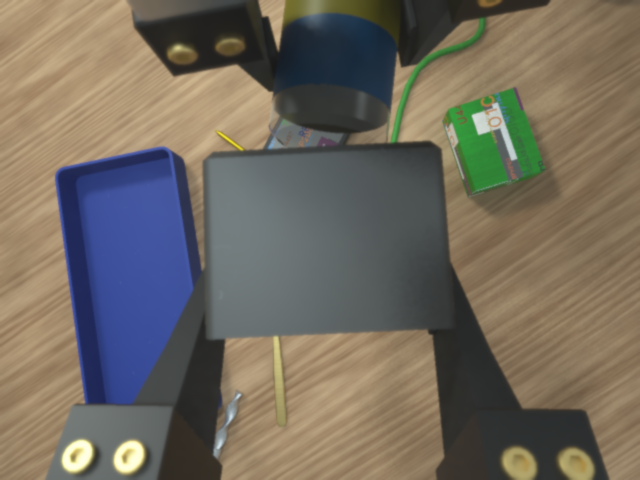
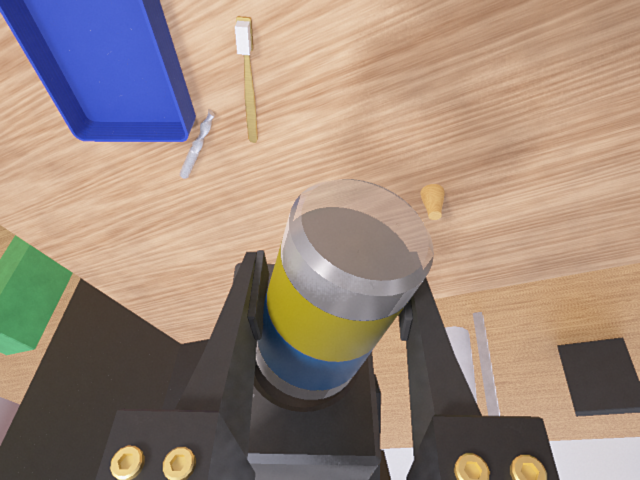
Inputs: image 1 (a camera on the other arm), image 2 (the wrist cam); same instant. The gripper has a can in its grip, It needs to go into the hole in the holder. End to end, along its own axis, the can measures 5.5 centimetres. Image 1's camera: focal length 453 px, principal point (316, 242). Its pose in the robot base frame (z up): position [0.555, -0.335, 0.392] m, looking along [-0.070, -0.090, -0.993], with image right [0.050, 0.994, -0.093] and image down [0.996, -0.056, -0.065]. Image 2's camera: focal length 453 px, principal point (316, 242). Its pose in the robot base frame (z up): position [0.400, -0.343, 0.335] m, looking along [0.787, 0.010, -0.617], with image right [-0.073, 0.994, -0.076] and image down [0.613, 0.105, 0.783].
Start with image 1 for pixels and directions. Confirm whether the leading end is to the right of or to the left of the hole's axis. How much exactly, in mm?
Right, 0.2 mm
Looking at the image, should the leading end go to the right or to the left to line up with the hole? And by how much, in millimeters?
Left, 0.2 mm
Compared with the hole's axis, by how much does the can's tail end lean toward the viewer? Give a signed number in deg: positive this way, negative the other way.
0
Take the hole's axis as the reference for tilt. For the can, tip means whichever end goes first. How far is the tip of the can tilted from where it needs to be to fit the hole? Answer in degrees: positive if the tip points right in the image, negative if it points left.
-9°
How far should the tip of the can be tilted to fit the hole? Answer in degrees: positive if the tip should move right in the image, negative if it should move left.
+9°
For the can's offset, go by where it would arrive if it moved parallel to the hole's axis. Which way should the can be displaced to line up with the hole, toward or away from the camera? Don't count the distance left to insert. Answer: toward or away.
away
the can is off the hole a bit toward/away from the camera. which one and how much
toward, 3.3 mm
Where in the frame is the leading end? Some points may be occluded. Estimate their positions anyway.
(327, 143)
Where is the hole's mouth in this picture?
(328, 180)
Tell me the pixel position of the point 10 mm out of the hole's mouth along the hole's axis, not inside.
(326, 143)
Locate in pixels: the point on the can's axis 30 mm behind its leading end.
(340, 32)
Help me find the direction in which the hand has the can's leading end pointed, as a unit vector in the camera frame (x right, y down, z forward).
[-0.12, 0.99, -0.10]
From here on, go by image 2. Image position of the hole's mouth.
(303, 353)
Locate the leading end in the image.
(305, 350)
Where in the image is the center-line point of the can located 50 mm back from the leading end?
(358, 241)
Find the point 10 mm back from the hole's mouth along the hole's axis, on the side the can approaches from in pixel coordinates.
(305, 338)
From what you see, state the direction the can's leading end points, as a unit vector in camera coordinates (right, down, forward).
[-0.24, 0.62, 0.74]
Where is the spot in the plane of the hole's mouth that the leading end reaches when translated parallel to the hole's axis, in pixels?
(303, 363)
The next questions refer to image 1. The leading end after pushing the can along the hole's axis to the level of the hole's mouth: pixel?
(328, 177)
